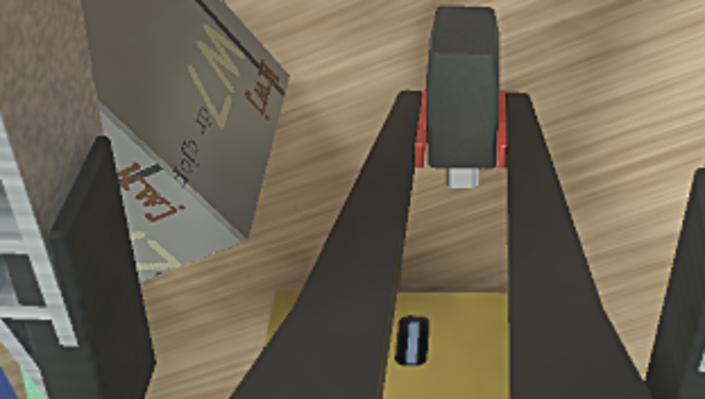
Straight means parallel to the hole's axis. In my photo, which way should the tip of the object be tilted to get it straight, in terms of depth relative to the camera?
Away from the camera
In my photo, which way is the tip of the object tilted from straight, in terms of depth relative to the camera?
Toward the camera
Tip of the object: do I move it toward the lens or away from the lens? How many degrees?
Away from the lens, 1.9°
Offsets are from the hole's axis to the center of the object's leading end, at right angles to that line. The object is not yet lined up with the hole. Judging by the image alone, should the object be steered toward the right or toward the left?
Toward the left
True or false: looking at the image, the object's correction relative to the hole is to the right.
False
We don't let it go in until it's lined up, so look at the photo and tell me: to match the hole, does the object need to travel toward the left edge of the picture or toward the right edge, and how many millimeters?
Toward the left edge, 10.1 mm
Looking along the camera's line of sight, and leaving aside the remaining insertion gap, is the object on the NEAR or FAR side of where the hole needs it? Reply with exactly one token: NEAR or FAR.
FAR
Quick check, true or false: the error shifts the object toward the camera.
False
